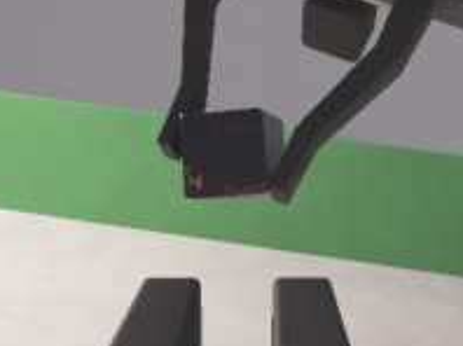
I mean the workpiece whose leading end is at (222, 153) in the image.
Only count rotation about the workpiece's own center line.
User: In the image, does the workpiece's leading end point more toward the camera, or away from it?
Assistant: toward

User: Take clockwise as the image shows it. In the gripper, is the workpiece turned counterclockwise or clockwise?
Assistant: counterclockwise

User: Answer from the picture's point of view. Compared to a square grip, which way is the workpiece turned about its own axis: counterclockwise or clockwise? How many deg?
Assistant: counterclockwise, 26 degrees

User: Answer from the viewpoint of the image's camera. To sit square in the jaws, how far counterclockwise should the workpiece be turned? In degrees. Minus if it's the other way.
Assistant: -26
